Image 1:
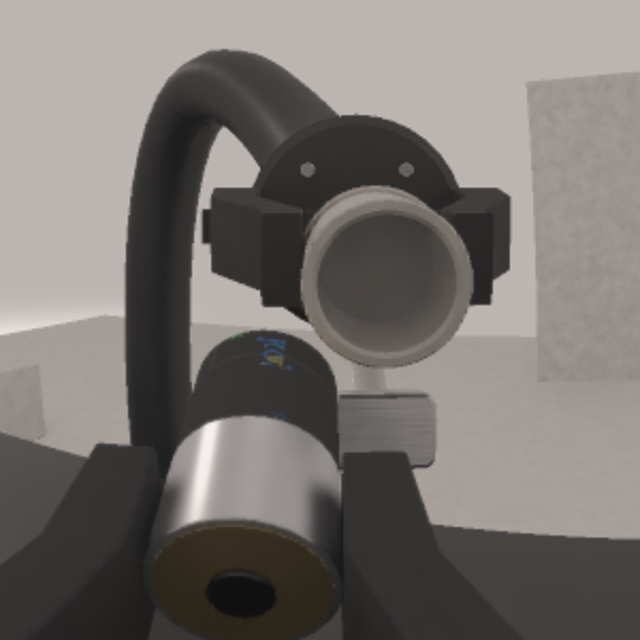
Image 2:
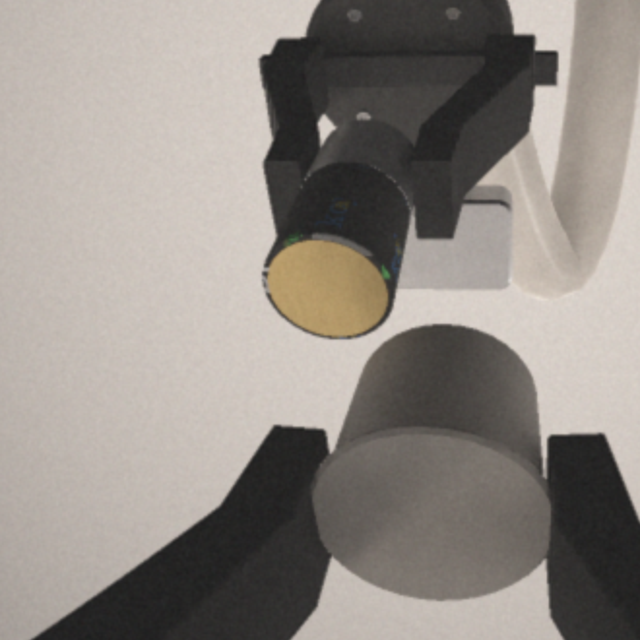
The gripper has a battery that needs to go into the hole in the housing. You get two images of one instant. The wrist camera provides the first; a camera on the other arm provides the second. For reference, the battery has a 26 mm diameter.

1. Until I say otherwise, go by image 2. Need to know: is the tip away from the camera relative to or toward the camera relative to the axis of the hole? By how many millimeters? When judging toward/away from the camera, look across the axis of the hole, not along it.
10.0 mm toward

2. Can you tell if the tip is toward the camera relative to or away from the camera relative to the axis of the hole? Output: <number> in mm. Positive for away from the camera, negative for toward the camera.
-10.0

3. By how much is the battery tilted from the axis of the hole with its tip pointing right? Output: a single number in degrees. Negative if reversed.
4.9

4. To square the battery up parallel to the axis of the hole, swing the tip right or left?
left

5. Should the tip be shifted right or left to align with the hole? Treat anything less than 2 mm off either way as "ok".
right

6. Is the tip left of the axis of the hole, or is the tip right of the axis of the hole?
left

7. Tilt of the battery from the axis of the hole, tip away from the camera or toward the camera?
away
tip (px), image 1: [266, 390]
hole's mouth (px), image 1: [388, 285]
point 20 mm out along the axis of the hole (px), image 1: [399, 305]
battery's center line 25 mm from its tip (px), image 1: [256, 474]
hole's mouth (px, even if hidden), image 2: [447, 401]
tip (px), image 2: [326, 291]
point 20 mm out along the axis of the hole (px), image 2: [453, 348]
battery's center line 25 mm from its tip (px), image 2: [350, 219]
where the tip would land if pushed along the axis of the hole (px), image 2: [316, 309]
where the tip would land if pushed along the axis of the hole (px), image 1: [269, 378]
